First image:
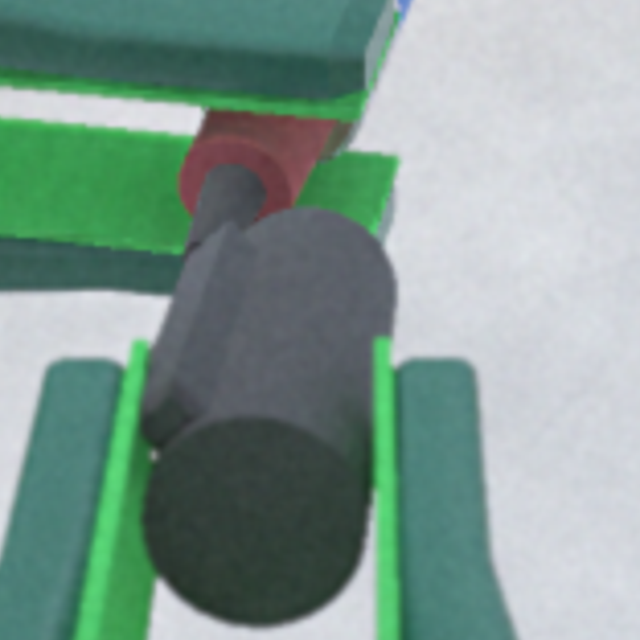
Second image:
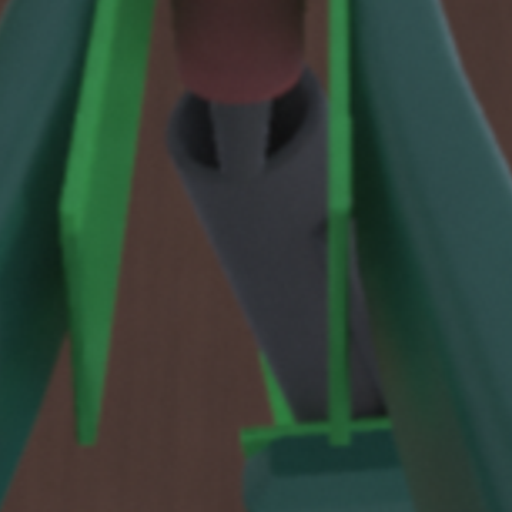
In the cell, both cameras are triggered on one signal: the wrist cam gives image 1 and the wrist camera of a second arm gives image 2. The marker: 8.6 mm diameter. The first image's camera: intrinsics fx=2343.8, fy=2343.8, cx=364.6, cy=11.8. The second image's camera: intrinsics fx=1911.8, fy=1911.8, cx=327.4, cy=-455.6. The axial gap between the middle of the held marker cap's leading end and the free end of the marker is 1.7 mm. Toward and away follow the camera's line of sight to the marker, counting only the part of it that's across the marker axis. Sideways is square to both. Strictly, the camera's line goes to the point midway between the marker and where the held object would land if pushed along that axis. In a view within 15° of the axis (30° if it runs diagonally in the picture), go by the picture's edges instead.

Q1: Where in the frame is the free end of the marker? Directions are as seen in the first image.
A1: (202, 259)
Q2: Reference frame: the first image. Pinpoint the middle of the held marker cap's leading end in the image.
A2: (309, 291)
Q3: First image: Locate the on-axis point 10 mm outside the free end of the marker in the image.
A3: (157, 353)
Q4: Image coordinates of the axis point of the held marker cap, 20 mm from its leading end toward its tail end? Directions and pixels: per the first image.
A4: (279, 416)
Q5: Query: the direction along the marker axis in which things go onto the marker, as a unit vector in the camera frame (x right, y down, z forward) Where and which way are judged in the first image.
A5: [0.21, -0.47, 0.86]
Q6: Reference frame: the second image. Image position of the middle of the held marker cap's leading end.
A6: (243, 113)
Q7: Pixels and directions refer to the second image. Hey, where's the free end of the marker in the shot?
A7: (242, 167)
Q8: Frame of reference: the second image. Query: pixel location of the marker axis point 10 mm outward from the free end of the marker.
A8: (244, 291)
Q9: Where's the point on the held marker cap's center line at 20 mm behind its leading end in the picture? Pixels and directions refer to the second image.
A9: (324, 301)
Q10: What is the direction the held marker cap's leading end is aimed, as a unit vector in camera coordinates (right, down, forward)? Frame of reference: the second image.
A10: [-0.27, -0.82, -0.50]
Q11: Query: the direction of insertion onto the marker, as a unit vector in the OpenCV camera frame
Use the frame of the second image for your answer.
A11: [0.00, -0.92, -0.38]
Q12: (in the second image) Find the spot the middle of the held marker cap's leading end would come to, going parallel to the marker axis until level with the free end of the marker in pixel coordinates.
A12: (242, 91)
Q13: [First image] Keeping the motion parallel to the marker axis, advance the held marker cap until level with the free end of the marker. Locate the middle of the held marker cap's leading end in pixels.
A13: (315, 275)
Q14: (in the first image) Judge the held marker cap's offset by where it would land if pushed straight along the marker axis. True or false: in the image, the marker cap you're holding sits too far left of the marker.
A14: False
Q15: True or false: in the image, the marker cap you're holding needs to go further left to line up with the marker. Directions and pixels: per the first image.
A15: True
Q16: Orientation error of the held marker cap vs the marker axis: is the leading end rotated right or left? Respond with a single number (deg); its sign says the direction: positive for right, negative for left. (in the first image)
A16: -2
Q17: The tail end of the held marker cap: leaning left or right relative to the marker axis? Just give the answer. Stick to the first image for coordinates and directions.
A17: right
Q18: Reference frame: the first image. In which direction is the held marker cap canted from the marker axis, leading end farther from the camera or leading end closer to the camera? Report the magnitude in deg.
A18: 18° farther
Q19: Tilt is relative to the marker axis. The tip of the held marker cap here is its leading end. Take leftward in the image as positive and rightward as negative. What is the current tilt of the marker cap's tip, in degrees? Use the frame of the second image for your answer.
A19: 16°
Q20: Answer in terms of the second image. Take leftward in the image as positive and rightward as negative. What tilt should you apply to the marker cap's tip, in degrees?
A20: -16°
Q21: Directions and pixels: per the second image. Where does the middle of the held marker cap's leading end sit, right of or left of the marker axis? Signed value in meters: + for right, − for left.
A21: +0.0001
